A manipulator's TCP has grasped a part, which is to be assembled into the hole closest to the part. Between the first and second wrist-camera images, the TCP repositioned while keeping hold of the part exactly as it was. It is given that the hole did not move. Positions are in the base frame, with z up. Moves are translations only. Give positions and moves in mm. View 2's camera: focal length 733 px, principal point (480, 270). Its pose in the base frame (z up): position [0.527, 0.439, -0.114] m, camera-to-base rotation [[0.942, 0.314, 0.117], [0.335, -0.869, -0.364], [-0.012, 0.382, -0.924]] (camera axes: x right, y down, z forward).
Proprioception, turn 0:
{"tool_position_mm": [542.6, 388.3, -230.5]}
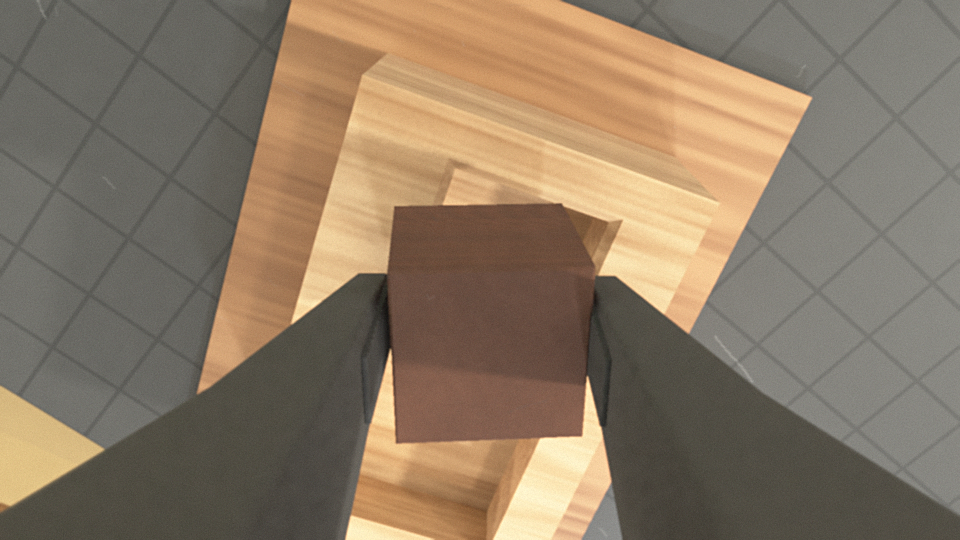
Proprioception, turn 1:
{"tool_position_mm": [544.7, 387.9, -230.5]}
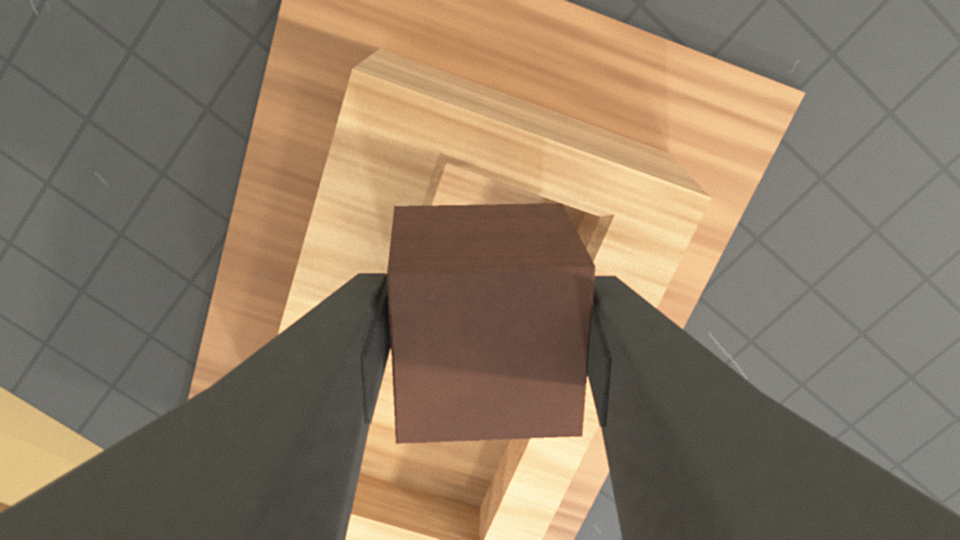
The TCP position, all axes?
[544.7, 387.9, -230.5]
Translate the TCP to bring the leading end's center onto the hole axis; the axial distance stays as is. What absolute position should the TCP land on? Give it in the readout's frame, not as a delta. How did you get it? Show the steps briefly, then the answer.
Now at [544.7, 387.9, -230.5]
Move by [3.9, -0.3, 0.0]
x: 544.7 + 3.9 = 548.6
y: 387.9 - 0.3 = 387.6
z: -230.5 + 0.0 = -230.5
Answer: [548.6, 387.6, -230.5]
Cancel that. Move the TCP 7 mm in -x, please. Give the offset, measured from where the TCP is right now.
[-7.0, 0.0, 0.0]
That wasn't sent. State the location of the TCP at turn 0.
[542.6, 388.3, -230.5]
